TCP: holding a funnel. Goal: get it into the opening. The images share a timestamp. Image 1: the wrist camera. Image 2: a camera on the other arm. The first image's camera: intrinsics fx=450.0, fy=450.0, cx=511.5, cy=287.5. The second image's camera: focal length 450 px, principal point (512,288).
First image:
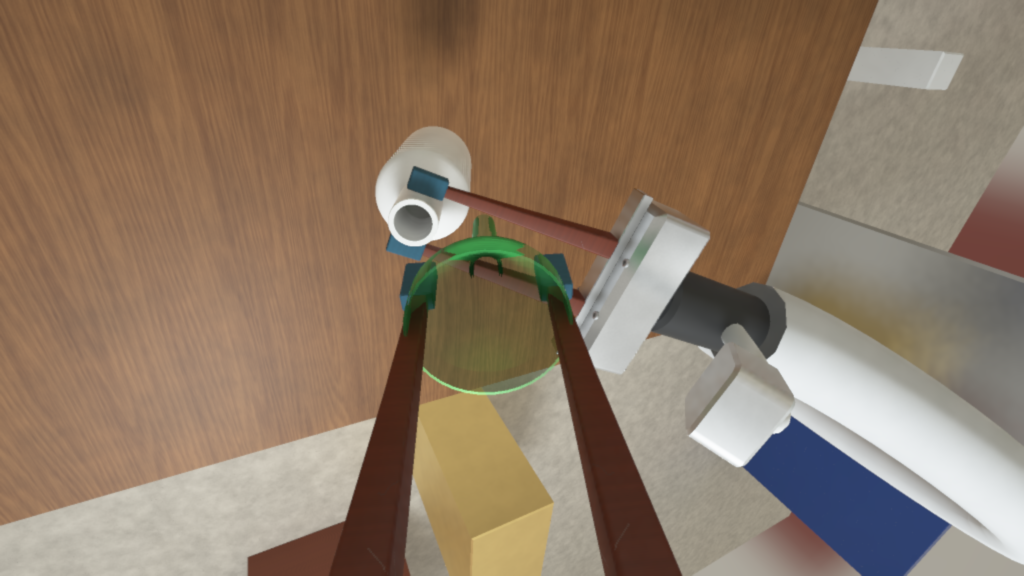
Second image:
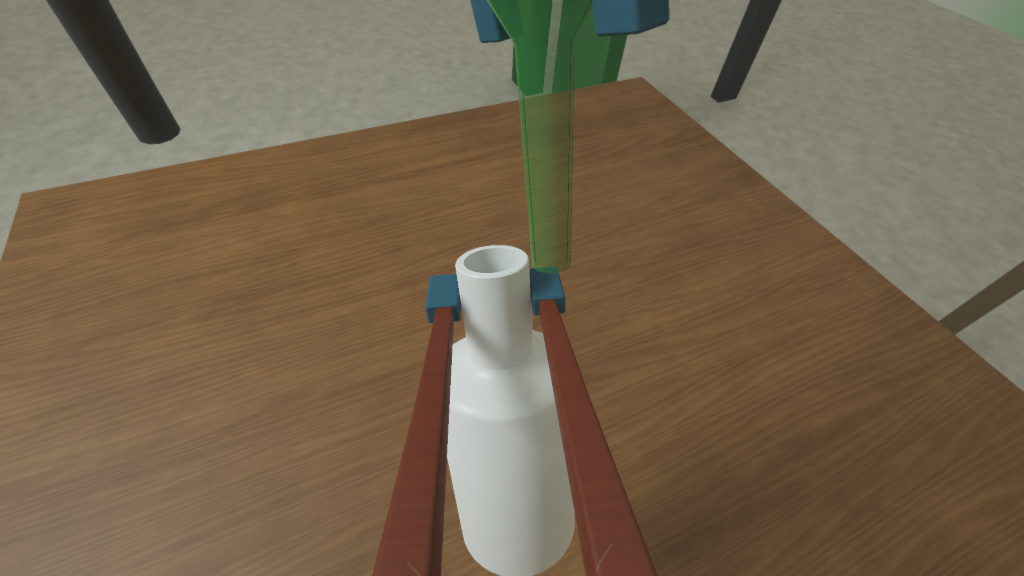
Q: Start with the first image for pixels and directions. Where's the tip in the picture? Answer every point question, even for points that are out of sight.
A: (483,224)
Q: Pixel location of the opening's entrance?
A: (413,223)
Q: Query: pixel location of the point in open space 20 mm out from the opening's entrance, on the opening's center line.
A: (407,238)
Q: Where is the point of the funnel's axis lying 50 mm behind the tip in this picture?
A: (486,272)
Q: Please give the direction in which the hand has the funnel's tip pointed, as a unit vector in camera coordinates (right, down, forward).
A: [-0.07, -0.45, 0.89]
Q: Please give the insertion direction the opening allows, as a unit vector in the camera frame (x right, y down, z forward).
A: [-0.07, -0.45, 0.89]
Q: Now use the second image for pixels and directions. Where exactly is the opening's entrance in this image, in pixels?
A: (491,259)
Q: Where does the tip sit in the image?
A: (551,264)
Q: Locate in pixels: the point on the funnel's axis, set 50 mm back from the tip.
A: (544,34)
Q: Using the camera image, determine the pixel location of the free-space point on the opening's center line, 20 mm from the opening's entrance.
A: (485,198)
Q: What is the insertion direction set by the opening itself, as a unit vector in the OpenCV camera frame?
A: [0.07, 0.87, 0.49]
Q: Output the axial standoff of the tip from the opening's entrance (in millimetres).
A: 11.2 mm
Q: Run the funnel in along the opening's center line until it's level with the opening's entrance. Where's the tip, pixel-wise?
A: (552,302)
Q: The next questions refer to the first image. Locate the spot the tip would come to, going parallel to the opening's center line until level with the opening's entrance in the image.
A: (483,216)
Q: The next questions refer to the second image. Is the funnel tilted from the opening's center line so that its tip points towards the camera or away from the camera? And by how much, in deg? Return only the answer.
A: 0 deg
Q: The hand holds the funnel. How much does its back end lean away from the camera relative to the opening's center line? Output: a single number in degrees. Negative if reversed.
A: 0
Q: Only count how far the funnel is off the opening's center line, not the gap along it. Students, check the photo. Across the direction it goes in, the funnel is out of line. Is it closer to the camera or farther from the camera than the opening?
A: Closer
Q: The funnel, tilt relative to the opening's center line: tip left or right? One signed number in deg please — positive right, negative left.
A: 0
